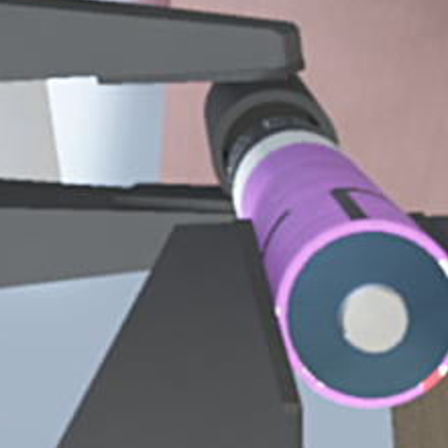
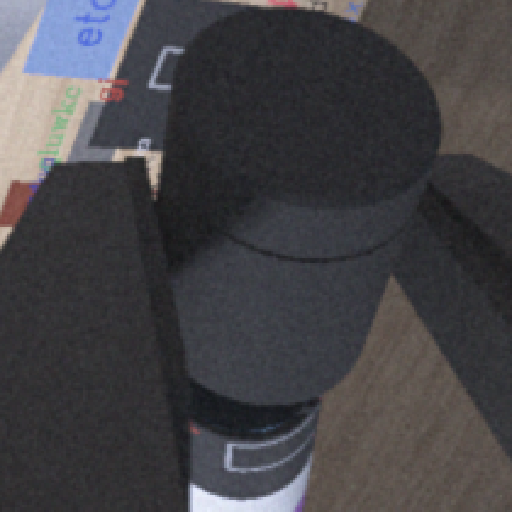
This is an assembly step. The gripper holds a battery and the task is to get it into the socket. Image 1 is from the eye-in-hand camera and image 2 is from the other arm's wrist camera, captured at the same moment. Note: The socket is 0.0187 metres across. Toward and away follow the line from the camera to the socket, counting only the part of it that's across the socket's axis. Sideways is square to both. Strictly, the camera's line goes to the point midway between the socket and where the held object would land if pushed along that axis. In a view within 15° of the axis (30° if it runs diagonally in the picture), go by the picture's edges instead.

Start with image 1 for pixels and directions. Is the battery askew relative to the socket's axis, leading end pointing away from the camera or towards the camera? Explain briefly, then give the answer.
If it were straight, the battery would be seen about 19° from end-on
It's seen about 14° from end-on
Its rear end leans 19 - 14 = 5° towards the camera, so its leading end points away from the camera
=> away
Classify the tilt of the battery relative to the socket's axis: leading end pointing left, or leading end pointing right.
left
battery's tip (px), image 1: x=283, y=171
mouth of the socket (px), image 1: x=275, y=152
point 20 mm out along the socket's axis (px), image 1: x=290, y=189
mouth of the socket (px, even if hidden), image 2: x=254, y=297
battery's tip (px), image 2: x=240, y=355
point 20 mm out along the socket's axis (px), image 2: x=229, y=398
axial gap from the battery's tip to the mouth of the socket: 11.0 mm
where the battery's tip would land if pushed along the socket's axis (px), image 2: x=254, y=297
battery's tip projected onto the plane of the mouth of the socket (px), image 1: x=275, y=152
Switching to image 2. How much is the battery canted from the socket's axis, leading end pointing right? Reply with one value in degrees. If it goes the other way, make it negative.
-5
